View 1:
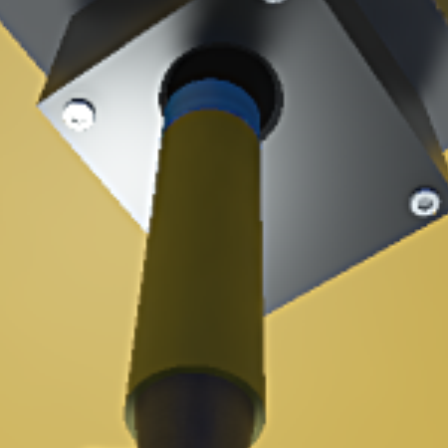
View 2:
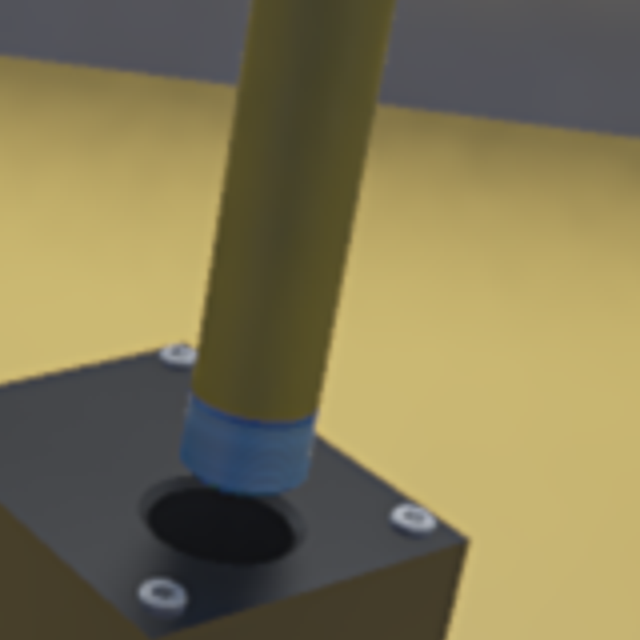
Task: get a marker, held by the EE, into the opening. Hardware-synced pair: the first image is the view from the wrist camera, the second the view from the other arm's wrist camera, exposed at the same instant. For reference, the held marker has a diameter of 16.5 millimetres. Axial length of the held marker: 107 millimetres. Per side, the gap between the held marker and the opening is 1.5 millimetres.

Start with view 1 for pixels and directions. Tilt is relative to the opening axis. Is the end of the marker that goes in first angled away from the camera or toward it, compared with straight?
toward
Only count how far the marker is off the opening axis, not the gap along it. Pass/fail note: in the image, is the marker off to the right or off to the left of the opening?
Off to the left
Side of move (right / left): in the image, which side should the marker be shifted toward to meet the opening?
Right
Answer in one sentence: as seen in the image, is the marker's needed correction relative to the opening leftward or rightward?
Its needed correction is rightward.
